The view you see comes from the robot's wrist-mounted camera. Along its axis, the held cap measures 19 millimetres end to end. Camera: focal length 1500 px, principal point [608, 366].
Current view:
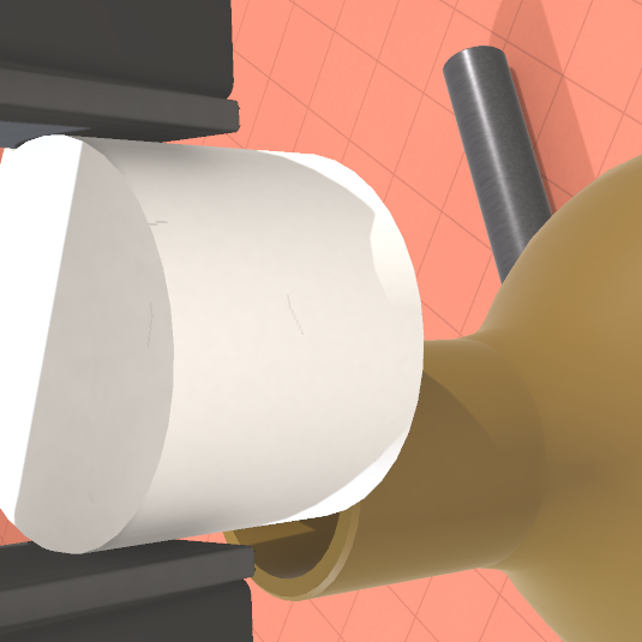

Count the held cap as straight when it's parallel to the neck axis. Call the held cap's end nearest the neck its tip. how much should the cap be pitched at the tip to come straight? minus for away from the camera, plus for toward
+3°
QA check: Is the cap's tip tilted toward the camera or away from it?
The tip is tilted 3° away from the camera.
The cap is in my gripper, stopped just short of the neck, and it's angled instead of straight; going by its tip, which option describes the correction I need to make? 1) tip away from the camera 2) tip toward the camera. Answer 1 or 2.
2
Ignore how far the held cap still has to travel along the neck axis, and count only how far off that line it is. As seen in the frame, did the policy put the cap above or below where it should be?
Above
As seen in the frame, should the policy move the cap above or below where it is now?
Below
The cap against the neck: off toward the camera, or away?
toward the camera
